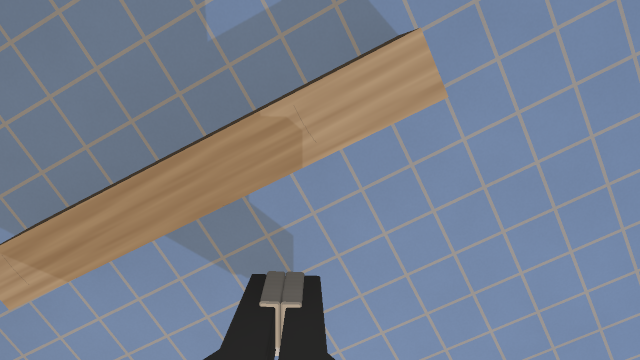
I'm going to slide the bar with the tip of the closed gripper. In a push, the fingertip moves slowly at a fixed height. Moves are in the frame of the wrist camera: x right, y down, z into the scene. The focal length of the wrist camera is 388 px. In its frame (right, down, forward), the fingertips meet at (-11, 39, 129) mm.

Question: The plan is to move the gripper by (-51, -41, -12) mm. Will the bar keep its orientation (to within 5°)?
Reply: No

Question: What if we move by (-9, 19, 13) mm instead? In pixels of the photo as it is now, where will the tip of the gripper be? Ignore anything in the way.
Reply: (264, 338)

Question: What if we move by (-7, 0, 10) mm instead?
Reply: (269, 287)

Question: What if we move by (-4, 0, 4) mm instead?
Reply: (275, 292)

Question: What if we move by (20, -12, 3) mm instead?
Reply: (346, 257)

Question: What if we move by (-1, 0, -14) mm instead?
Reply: (277, 310)
